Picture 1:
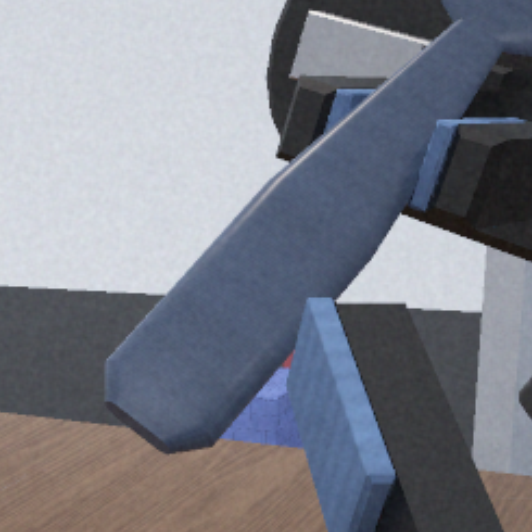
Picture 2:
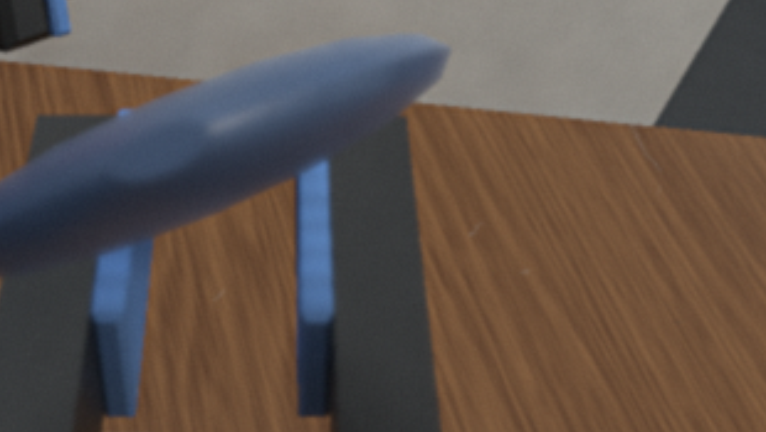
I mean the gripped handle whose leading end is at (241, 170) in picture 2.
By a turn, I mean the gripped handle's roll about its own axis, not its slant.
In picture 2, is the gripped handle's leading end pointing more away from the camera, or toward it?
away

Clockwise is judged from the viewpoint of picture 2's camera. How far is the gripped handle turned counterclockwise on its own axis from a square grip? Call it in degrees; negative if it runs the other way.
23

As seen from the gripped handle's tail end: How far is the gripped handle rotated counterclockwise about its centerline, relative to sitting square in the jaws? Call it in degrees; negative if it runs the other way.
23

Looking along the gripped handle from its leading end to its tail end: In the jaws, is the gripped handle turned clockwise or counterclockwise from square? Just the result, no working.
clockwise

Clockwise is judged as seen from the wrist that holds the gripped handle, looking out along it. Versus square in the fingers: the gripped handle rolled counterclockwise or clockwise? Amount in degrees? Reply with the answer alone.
23° counterclockwise
